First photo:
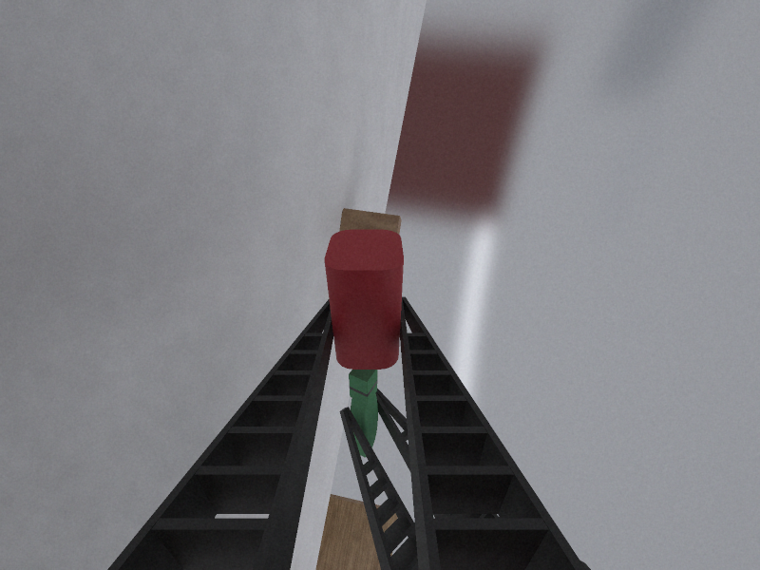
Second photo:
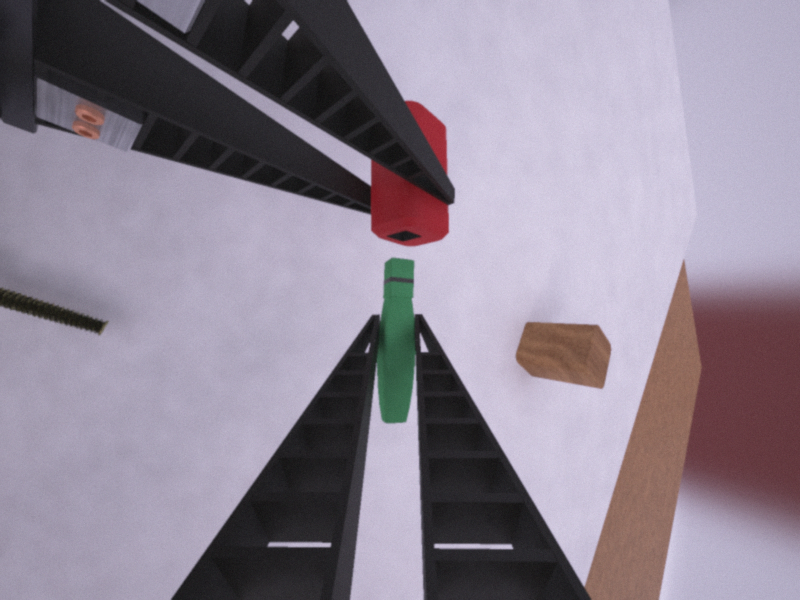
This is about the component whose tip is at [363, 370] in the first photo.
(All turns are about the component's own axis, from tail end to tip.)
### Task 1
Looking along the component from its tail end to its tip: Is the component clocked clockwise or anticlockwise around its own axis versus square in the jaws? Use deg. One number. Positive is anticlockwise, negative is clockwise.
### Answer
-22
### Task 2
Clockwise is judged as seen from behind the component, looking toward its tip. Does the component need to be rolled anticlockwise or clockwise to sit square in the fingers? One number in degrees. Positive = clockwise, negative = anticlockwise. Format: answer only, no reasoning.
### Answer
-22
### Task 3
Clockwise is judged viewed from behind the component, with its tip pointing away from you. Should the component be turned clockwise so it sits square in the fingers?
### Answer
no
